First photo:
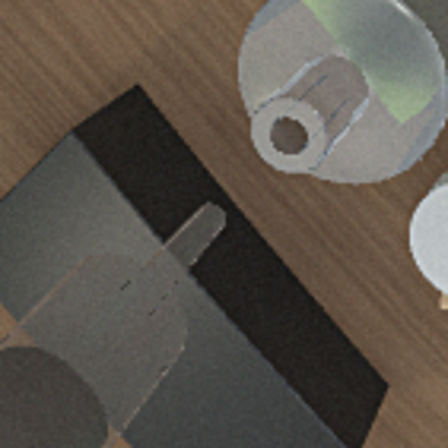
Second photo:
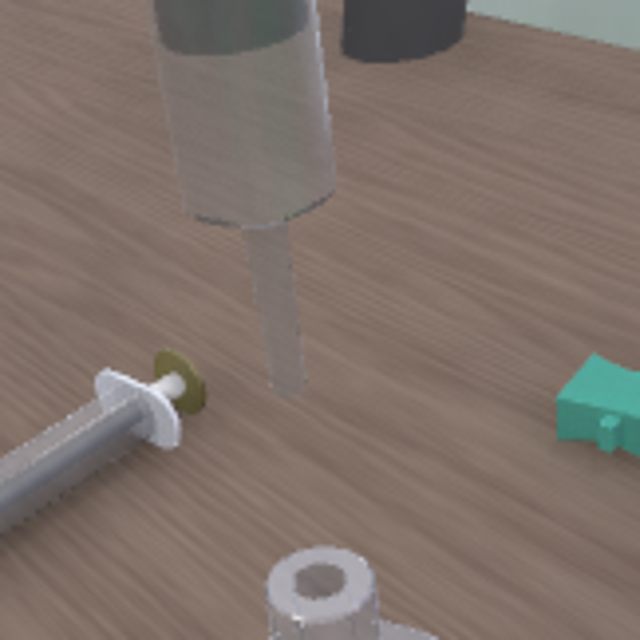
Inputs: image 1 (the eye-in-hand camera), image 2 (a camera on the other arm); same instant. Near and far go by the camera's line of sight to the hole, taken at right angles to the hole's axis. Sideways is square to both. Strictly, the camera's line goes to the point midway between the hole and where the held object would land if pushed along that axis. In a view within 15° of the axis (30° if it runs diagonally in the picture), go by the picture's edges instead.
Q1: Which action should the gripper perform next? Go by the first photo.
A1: It's lined up and straight, so slide it straight in.
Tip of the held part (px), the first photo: (213, 216)
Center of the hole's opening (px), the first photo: (288, 136)
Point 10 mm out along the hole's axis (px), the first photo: (264, 162)
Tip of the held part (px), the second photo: (289, 388)
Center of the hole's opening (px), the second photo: (319, 581)
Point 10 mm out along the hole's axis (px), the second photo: (309, 516)
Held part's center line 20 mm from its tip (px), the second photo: (264, 224)
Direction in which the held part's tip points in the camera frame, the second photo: [0.15, 0.83, 0.54]
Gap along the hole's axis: 27.7 mm
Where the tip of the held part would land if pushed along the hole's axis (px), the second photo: (319, 581)
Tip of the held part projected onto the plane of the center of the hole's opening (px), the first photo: (288, 136)
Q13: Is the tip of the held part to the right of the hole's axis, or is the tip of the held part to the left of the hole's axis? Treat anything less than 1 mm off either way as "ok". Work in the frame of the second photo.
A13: ok
